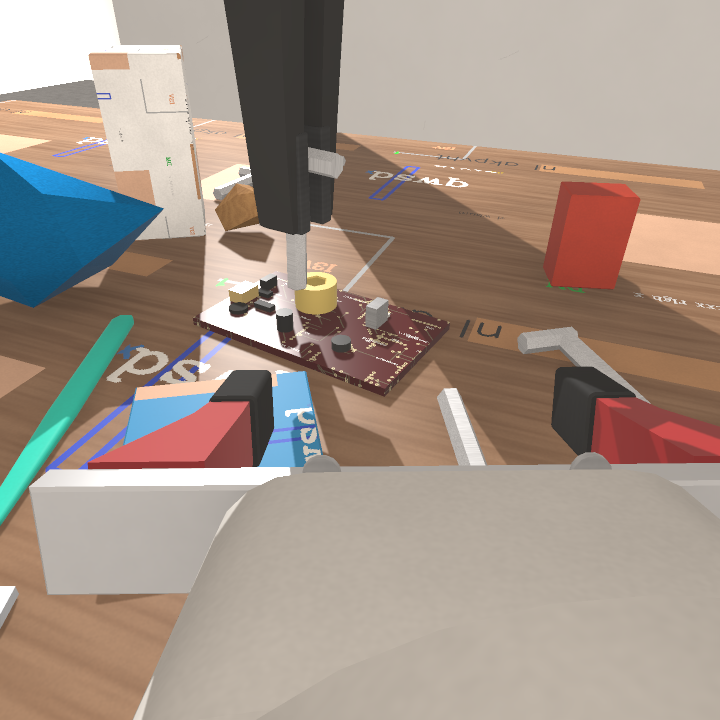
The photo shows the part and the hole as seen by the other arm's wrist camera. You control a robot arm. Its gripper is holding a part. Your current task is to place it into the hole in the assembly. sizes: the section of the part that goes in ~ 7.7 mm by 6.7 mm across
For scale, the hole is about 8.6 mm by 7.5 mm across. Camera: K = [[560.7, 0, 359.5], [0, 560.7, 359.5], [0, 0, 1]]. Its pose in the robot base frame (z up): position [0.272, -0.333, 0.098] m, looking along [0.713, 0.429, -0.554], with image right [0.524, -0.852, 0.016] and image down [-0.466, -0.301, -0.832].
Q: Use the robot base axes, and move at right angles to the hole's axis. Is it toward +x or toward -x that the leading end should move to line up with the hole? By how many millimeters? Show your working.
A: Move to the right ≈ 6.9 mm, along [0.60, -0.80, 0.00]
Move further from the camera ≈ 10.2 mm, along [0.80, 0.60, 0.00]
x: 6.9 × 0.6 + 10.2 × 0.8 = 12.3 mm
Answer: 12.3 mm +x

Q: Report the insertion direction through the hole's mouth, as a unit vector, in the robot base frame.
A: [0.00, 0.00, -1.00]

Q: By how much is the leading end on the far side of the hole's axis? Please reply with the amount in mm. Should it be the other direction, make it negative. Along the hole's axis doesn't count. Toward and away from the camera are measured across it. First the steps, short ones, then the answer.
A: Leading end at [297, 286], hole at [315, 280]
Gap along the axis ≈ 2.8 mm
Pushed straight in, it lands at [297, 293]
Its miss has a component of 11.9 px nearer to the camera
Scale that way ≈ 1.17 px/mm
Offset = 11.9 / 1.17 = 10.2 mm
Answer: -10.2

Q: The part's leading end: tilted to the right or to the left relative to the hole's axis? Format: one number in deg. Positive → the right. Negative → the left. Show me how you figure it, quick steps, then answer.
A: Leading end at [297, 286]
10 mm back along its center line: [296, 261]
If it were straight, that would be at [296, 261]
The difference has a component of 0.8 px to the right
At about 2.79 px/mm, that's 0.8 / 2.79 = 0.3 mm
Its upper end leans asin(0.3 / 10) = 2° that way, so its leading end points to the left
Answer: -2

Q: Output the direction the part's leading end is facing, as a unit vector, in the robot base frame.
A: [0.00, 0.04, -1.00]

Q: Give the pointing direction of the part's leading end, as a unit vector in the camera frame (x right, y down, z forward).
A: [-0.05, 0.82, 0.57]

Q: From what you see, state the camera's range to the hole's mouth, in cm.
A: 22.1 cm
